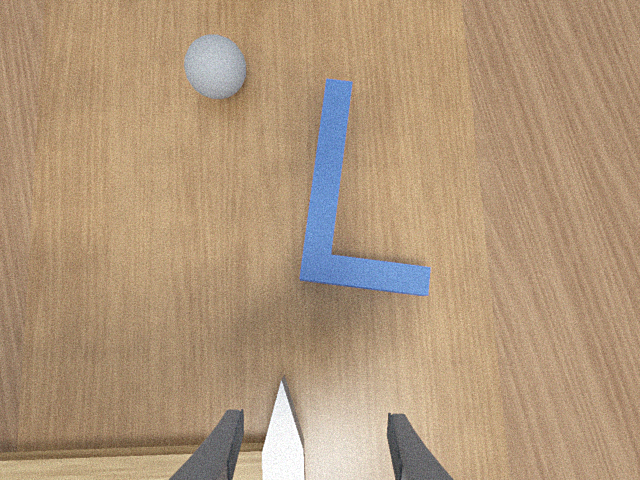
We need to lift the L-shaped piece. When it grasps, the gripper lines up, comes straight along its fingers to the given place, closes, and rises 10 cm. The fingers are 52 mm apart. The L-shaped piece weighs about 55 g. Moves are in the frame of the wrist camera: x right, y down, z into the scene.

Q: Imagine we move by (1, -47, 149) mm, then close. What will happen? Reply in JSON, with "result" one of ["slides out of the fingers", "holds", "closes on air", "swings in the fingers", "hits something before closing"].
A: {"result": "hits something before closing"}

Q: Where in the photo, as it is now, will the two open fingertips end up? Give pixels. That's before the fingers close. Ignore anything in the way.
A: (281, 266) and (355, 268)

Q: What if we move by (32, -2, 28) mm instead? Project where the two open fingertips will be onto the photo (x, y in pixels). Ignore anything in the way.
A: (331, 387) and (453, 390)

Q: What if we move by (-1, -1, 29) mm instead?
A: (254, 390) and (375, 392)

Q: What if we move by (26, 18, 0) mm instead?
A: (315, 470) and (458, 474)

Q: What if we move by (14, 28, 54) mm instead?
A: (291, 432) and (399, 435)

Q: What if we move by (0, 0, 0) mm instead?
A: (244, 420) and (387, 423)

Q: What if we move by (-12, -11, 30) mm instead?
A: (227, 365) and (347, 368)

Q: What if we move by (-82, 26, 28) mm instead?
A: (63, 454) and (185, 457)

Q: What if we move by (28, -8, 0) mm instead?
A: (320, 398) and (464, 402)
